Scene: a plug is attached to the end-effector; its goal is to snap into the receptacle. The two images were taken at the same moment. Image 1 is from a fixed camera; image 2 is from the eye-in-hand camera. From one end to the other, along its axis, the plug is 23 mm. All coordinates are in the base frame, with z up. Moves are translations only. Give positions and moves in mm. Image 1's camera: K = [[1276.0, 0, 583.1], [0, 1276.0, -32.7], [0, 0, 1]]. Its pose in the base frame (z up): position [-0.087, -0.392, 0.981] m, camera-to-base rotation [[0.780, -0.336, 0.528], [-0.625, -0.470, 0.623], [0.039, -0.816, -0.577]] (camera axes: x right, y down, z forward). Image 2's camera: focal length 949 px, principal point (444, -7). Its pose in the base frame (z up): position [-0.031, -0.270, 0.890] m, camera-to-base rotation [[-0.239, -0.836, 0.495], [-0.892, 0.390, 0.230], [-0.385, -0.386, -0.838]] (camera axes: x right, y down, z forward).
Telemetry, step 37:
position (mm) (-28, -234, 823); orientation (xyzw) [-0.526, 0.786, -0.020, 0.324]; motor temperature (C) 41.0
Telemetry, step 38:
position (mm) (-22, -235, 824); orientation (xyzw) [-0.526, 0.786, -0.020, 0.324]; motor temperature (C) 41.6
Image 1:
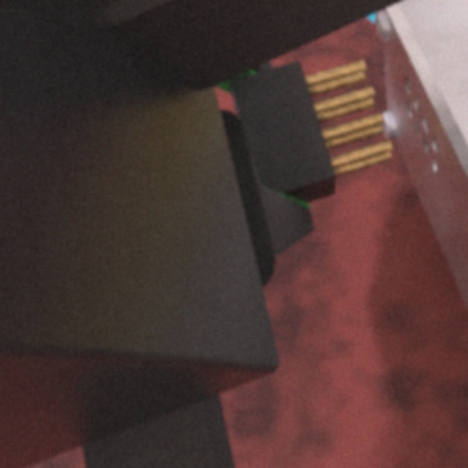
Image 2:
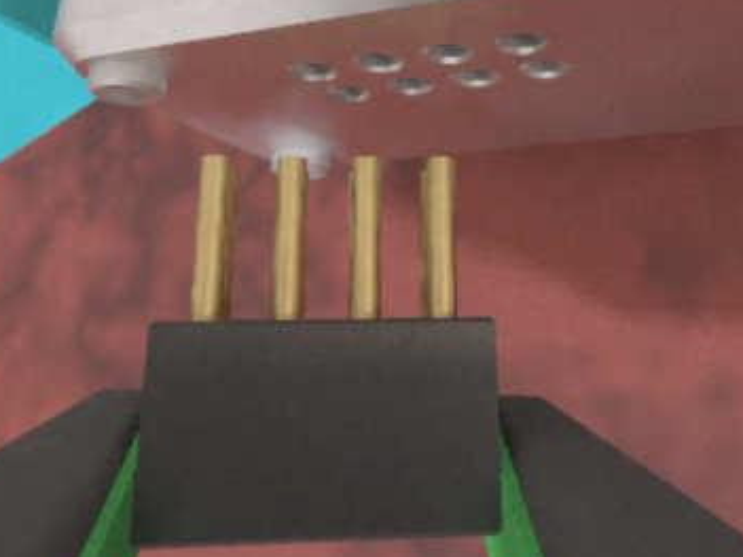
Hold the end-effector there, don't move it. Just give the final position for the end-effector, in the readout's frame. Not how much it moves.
(-22, -235, 824)

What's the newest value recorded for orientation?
[-0.526, 0.786, -0.020, 0.324]
